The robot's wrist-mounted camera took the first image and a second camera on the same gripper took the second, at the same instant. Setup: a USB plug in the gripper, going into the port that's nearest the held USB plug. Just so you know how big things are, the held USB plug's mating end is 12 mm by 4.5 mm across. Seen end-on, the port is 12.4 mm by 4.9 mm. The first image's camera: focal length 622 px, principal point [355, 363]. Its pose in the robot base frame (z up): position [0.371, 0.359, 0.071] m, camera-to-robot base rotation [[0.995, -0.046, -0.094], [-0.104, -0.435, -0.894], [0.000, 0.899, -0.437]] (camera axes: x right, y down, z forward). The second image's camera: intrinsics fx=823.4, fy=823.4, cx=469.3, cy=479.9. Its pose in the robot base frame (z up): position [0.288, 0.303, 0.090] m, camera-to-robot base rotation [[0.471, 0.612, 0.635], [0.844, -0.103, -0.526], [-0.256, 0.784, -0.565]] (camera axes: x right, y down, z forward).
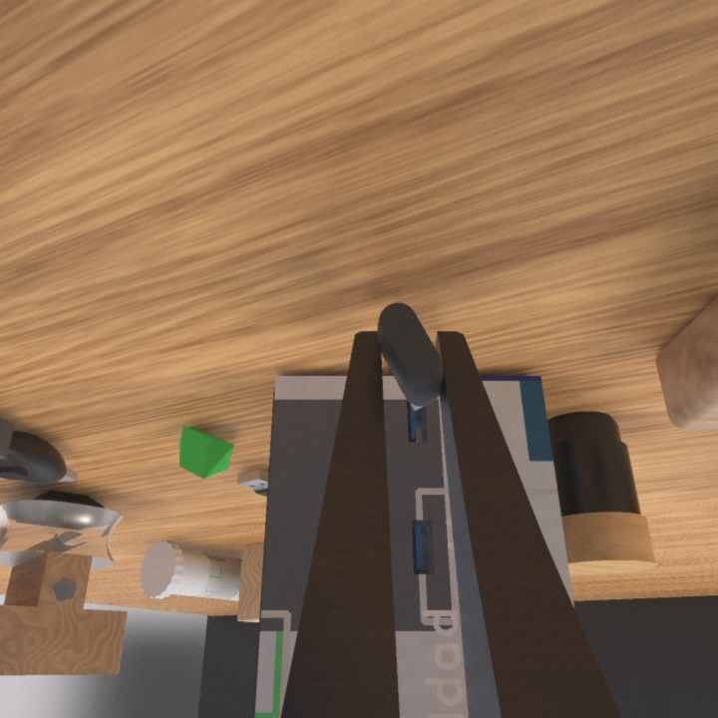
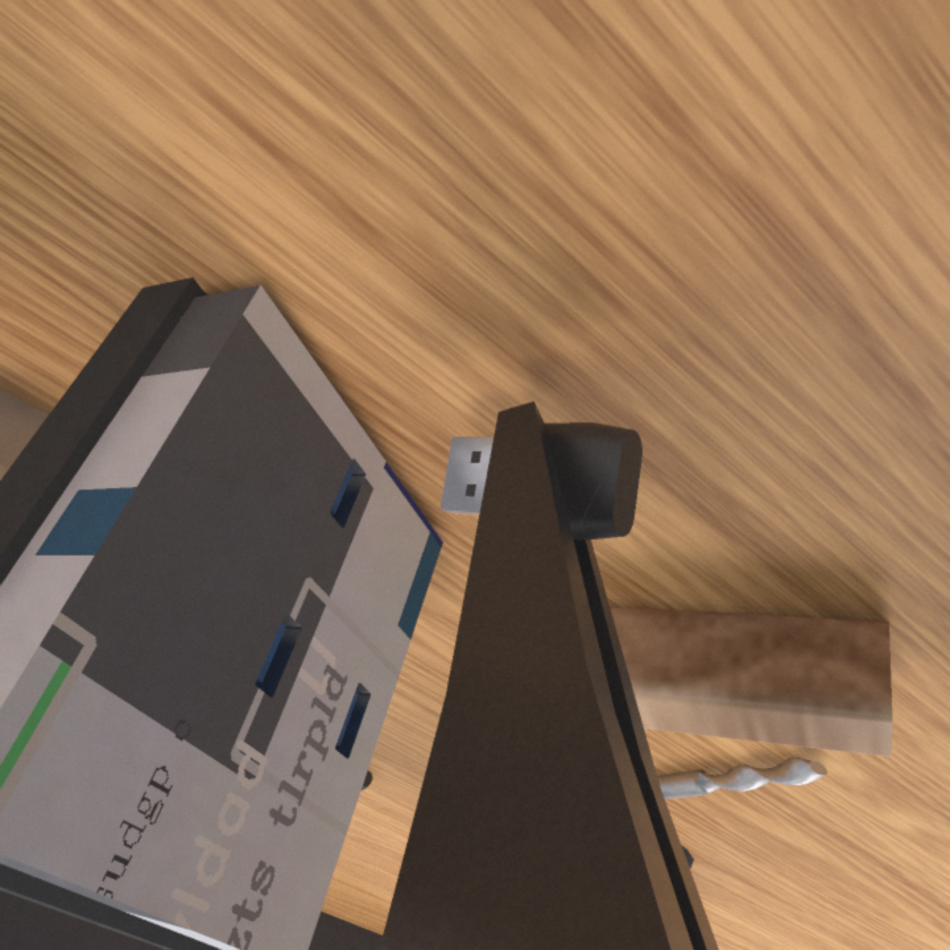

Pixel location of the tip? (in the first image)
[410, 383]
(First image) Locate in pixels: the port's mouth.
[417, 419]
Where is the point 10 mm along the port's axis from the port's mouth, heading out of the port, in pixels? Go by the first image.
[420, 404]
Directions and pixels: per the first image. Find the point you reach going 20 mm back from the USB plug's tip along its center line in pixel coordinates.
[409, 357]
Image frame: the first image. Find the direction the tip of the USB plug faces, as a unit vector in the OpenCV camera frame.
[0.09, 0.28, 0.96]
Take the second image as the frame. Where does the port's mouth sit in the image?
[348, 492]
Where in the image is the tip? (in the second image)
[453, 475]
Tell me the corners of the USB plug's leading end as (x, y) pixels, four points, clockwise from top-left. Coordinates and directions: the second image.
[450, 436], [467, 442], [456, 514], [439, 509]
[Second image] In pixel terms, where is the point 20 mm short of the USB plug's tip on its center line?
[559, 480]
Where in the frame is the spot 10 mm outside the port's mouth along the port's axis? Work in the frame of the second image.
[396, 491]
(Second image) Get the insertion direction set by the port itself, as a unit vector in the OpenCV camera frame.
[-0.89, 0.04, 0.46]
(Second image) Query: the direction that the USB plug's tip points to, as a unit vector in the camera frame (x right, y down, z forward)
[-0.79, -0.04, 0.61]
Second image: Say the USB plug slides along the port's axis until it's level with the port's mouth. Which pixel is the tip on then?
[338, 481]
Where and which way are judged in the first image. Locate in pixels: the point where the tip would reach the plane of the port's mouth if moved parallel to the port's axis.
[403, 419]
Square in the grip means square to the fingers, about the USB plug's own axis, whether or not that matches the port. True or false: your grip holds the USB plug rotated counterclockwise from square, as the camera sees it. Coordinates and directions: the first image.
True
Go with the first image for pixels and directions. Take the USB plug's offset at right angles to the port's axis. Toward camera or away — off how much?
1 mm toward the camera.
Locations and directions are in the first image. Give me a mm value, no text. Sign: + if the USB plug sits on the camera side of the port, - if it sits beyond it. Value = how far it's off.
1
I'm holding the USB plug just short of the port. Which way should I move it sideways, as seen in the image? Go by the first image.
Right.
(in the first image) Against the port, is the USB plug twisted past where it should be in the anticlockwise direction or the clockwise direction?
anticlockwise
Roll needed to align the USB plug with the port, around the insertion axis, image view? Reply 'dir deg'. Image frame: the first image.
cw 26
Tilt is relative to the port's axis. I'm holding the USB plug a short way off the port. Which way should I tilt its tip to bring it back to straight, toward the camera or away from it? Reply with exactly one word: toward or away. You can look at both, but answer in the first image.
toward
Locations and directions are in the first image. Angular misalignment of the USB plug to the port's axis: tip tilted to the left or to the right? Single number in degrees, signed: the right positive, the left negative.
3
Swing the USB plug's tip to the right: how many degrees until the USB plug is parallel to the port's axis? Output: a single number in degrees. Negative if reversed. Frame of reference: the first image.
-3
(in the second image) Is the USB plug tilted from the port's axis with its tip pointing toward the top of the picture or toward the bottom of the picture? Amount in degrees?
4 degrees up
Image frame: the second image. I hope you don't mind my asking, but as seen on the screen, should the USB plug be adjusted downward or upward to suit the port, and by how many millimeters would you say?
Downward, 2 mm
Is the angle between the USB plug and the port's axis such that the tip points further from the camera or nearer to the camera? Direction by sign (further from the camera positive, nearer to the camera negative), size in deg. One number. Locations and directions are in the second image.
10
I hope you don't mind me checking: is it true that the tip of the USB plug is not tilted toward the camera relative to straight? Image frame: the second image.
Yes
